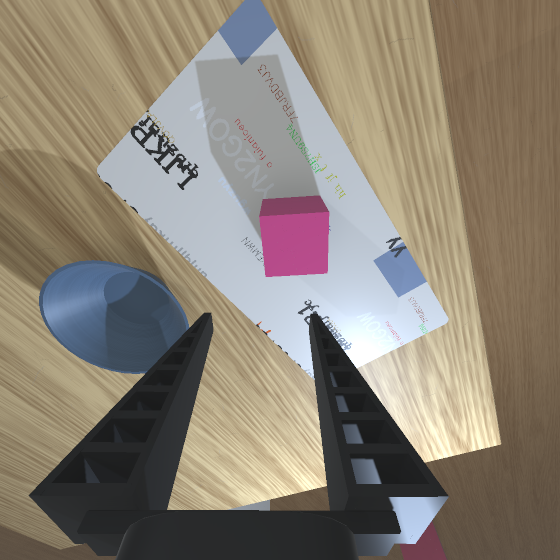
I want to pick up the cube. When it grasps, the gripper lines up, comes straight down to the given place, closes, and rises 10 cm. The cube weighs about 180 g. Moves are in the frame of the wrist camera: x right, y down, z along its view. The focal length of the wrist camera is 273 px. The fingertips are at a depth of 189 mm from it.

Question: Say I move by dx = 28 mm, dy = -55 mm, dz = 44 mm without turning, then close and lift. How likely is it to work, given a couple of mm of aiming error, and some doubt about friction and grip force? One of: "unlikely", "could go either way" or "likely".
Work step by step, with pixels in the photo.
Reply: Open fingertips: (258, 248) and (336, 249)
Their height above the table: 66 mm
Way in: clear.
Between the pads: nothing. They close 8 mm short of it.
Answer: unlikely

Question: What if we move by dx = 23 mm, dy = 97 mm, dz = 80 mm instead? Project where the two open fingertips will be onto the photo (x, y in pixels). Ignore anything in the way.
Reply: (255, 407) and (323, 408)

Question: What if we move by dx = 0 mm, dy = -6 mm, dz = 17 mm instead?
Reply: (218, 309) and (307, 310)
